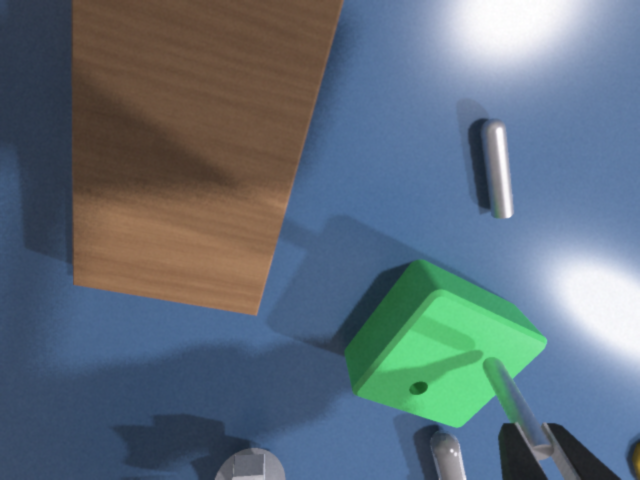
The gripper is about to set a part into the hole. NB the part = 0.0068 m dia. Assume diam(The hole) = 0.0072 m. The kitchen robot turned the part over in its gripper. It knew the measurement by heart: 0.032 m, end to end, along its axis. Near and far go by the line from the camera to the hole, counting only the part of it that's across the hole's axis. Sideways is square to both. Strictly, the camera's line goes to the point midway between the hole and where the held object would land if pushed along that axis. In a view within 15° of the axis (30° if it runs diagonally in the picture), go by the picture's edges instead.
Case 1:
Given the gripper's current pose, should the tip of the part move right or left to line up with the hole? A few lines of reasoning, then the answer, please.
Tip at [489, 359], hole at [418, 388]
Gap along the axis ≈ 3.2 mm
Pushed straight in, it lands at [484, 352]
Its miss has a component of 75.0 px right
Scale that way ≈ 2.82 px/mm
Offset = 75.0 / 2.82 = 26.6 mm
Answer: Left
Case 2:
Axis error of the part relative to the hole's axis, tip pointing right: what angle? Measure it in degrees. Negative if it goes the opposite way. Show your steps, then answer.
Tip at [489, 359]
30 mm back along its center line: [536, 444]
If it were straight, that would be at [546, 444]
The difference has a component of 9.5 px left
At about 3.85 px/mm, that's 9.5 / 3.85 = 2.5 mm
Its tail end leans asin(2.5 / 30) = 5° that way, so its tip points right
Answer: +5
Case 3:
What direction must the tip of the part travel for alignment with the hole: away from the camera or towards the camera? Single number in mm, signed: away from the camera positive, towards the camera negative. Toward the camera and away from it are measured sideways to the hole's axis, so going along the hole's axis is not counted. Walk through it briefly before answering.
Tip at [489, 359], hole at [418, 388]
Gap along the axis ≈ 3.2 mm
Pushed straight in, it lands at [484, 352]
Its miss has a component of 5.8 px towards the camera
Scale that way ≈ 1.85 px/mm
Offset = 5.8 / 1.85 = 3.1 mm
Answer: +3.1
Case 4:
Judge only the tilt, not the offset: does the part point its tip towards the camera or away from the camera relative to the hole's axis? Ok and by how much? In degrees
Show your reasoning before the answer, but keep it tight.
If it were straight, the part would be seen about 54° from end-on
It's seen about 51° from end-on
Its tail end leans 54 - 51 = 3° towards the camera, so its tip points away from the camera
Answer: Away, 3°
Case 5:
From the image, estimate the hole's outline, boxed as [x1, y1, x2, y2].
[409, 381, 428, 395]
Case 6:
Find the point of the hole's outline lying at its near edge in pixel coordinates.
[415, 382]
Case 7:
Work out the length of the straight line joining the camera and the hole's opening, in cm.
14.6 cm
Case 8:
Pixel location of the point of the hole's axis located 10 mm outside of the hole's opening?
[428, 412]
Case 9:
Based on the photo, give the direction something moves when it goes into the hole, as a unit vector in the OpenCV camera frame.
[-0.10, -0.46, 0.88]
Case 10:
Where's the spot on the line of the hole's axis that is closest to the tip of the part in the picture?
[421, 395]
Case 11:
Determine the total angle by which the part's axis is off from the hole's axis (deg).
6°
